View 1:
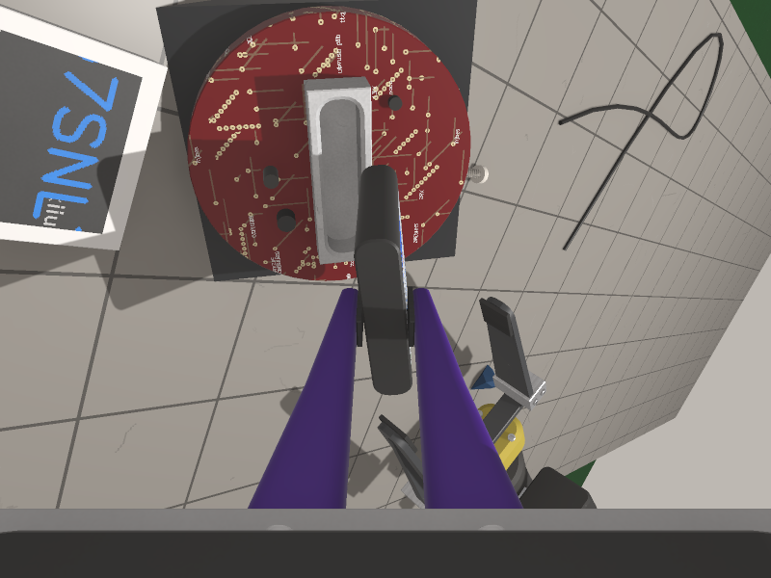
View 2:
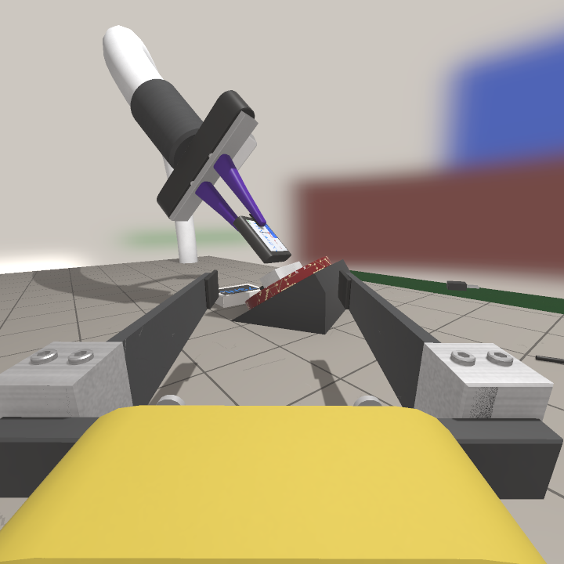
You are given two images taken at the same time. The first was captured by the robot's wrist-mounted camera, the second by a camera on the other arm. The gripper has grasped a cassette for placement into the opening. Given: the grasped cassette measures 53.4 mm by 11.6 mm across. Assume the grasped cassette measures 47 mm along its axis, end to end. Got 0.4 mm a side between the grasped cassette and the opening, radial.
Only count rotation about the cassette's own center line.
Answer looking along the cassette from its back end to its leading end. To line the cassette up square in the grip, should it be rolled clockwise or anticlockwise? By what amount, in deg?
5° clockwise
